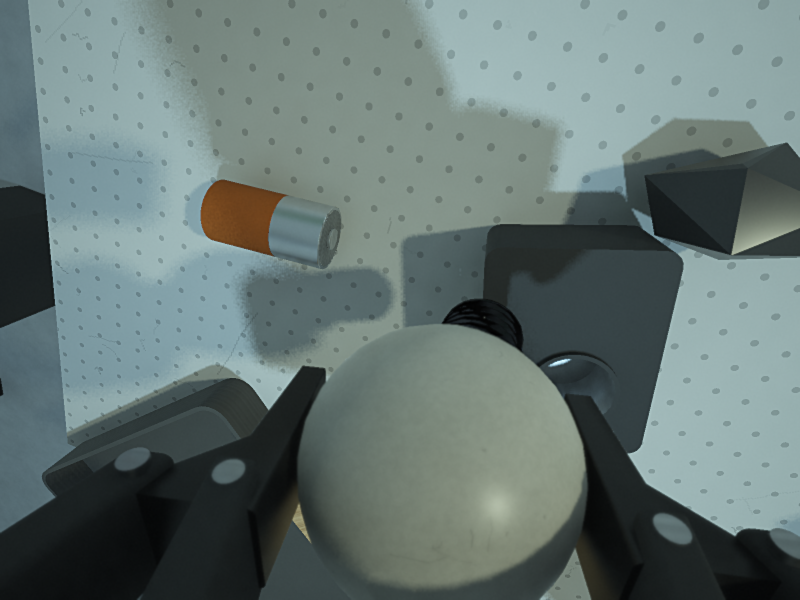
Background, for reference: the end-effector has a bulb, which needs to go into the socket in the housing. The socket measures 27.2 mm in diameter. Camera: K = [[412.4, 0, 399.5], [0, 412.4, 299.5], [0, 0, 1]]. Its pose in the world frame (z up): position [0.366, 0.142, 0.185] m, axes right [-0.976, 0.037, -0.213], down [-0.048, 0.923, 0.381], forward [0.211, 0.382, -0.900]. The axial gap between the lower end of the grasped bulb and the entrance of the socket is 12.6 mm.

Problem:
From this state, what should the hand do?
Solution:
Tilt the bulb's rear end 6 degrees right and 3 degrees away from the camera, pivoting on its leading end. Move the bulb 26 mm right and 33 mm away from the camera. Then push it straight in.
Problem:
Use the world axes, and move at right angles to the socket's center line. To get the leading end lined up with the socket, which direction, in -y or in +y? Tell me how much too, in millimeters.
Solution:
+y, 27 mm
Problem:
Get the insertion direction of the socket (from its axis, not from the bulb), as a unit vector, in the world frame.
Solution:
[0.00, 0.00, -1.00]
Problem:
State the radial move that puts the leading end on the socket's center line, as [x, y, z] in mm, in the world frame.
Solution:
[-32.2, 26.9, 0.0]
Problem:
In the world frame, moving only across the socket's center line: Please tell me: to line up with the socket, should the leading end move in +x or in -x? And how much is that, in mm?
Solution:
-x, 32 mm
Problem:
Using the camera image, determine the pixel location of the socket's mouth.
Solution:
(572, 392)
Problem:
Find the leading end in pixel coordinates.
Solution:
(481, 334)
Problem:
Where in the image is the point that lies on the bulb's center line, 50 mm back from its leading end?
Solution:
(446, 435)
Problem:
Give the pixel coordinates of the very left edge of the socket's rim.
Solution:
(532, 394)
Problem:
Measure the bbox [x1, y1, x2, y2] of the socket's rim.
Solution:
[532, 358, 615, 424]
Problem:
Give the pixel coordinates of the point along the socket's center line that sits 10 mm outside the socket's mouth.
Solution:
(577, 410)
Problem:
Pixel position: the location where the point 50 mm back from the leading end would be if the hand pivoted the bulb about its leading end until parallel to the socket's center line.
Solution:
(473, 444)
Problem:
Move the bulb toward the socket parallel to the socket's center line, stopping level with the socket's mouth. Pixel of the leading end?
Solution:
(483, 317)
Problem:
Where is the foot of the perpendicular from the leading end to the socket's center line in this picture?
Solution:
(579, 415)
